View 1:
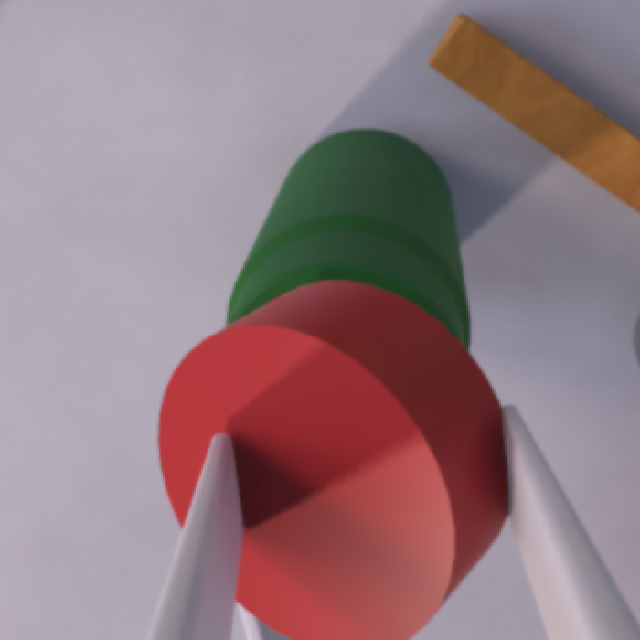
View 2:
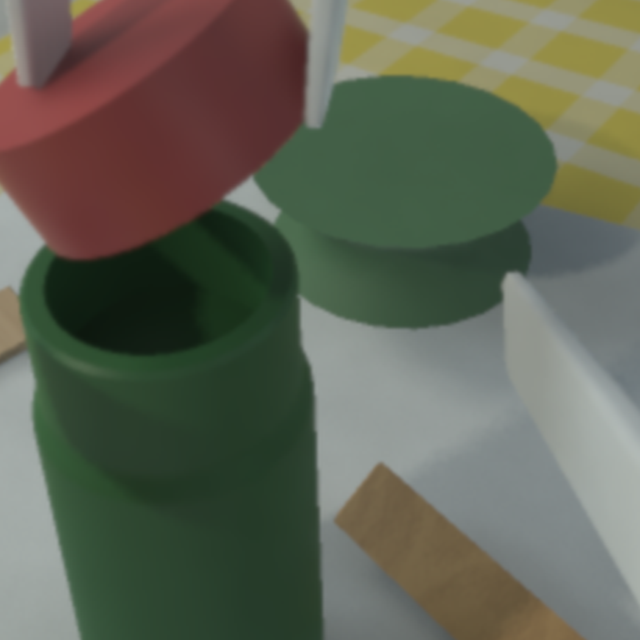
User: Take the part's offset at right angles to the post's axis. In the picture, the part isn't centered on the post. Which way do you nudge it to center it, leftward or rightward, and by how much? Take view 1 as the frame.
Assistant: Leftward, 5 mm
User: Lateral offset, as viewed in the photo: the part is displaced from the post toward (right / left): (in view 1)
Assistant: Right
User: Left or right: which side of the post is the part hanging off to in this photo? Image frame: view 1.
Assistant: right
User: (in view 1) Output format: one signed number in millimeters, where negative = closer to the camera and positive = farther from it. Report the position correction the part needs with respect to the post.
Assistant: 3
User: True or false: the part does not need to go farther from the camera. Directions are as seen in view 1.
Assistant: False
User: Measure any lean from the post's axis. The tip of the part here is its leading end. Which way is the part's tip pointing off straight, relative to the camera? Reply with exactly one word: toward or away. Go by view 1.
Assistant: toward
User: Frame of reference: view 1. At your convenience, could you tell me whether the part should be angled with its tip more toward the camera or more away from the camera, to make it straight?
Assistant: Away
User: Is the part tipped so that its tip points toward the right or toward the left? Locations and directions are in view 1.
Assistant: Its tip points toward the right.
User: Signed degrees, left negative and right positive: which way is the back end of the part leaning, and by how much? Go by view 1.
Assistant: -27.9°
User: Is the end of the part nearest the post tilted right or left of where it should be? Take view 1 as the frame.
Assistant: right
